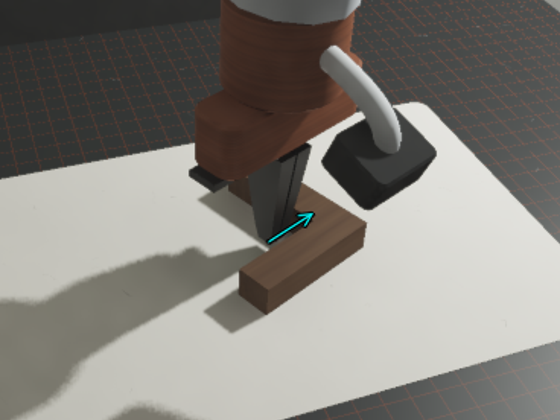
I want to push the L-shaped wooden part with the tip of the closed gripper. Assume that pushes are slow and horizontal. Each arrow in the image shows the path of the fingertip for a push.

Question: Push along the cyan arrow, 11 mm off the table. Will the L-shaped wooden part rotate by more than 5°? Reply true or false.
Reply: false
